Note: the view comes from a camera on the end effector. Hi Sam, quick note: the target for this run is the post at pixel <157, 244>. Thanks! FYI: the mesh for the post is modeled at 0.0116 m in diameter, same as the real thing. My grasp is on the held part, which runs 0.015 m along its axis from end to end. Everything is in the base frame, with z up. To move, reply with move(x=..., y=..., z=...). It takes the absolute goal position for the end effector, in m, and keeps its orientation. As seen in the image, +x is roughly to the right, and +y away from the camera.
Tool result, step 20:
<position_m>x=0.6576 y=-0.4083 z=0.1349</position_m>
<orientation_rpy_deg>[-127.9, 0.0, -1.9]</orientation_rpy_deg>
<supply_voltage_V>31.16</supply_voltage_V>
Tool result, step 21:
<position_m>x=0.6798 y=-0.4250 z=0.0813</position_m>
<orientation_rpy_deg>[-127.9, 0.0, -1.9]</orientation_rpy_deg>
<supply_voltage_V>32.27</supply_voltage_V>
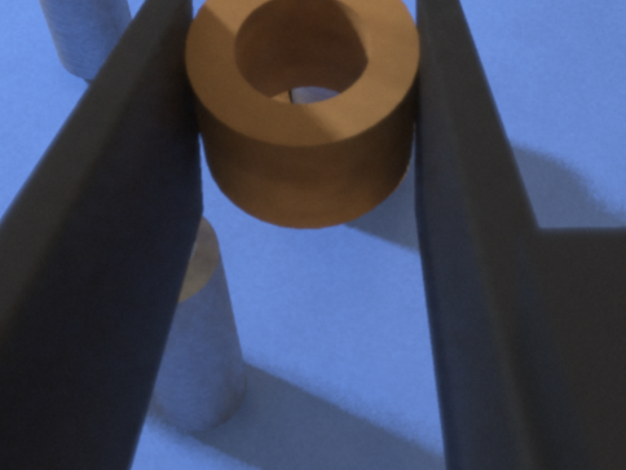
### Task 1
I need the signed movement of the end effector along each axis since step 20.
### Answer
x=0.0222 y=-0.0167 z=-0.0536
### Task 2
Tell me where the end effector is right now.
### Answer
x=0.6798 y=-0.4250 z=0.0813
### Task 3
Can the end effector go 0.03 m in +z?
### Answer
move(x=0.6798, y=-0.4250, z=0.1113)
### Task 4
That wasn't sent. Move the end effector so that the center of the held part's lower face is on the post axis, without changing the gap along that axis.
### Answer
move(x=0.6647, y=-0.4341, z=0.0813)
